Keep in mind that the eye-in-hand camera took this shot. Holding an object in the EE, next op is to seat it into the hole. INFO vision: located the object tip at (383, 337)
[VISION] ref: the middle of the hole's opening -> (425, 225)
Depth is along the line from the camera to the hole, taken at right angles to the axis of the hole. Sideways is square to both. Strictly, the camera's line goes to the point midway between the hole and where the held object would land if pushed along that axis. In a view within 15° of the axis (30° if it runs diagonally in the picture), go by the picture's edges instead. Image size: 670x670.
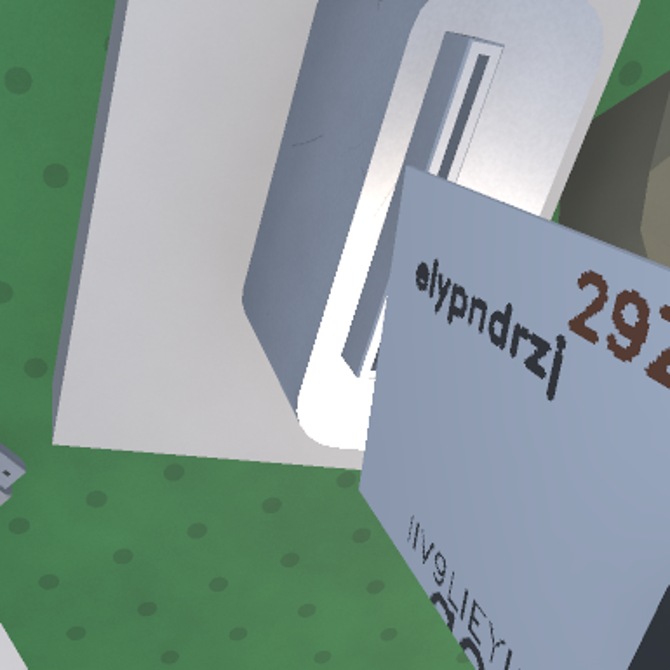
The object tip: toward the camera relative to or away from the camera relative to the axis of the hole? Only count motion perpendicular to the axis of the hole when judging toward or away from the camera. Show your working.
Tip at (383, 337), hole at (425, 225)
Gap along the axis ≈ 10.3 mm
Pushed straight in, it lands at (358, 307)
Its miss has a component of 15.3 px away from the camera
Scale that way ≈ 5.15 px/mm
Offset = 15.3 / 5.15 = 3.0 mm
Answer: Away
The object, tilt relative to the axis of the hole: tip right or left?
Left
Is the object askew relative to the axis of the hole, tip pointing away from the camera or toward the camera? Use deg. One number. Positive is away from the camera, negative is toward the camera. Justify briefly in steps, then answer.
If it were straight, the object would be seen about 38° from end-on
It's seen about 33° from end-on
Its back end leans 38 - 33 = 5° toward the camera, so its tip points away from the camera
Answer: 5
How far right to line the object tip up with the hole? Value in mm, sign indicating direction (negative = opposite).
16.9
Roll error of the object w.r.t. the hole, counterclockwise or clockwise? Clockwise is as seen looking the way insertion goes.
Counterclockwise
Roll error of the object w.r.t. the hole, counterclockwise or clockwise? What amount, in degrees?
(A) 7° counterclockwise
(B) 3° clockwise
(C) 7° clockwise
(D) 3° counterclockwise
A
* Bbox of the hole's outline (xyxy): [371, 57, 488, 368]
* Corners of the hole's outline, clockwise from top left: (477, 57), (488, 59), (381, 368), (371, 367)
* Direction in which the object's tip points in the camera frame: [-0.13, -0.29, 0.95]
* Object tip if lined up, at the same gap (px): (456, 250)
